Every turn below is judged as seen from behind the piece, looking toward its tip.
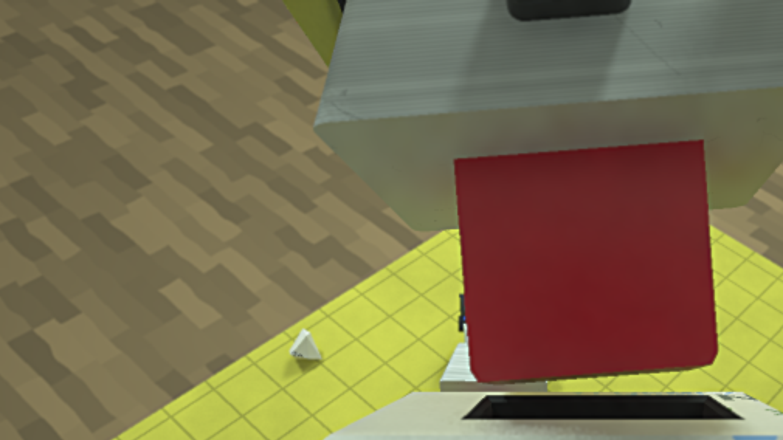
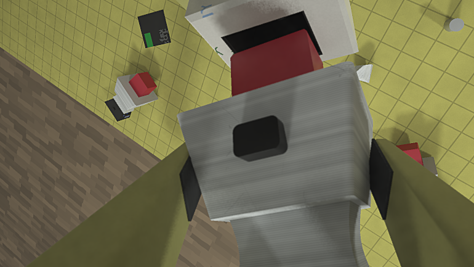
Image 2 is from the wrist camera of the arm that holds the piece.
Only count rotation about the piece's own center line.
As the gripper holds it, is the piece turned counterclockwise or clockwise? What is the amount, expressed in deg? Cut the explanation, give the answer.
Counterclockwise, 21.3°
